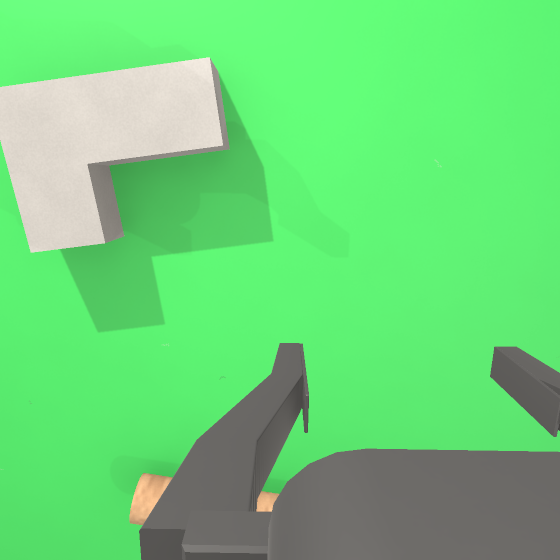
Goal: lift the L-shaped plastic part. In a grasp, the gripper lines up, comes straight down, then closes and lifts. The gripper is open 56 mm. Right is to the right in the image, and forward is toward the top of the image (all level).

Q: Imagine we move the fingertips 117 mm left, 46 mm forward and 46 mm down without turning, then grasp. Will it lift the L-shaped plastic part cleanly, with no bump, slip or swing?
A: Yes

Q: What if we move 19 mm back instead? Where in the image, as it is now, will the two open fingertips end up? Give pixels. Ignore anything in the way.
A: [301, 417] and [484, 420]

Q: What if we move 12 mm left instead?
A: [262, 358] and [451, 361]
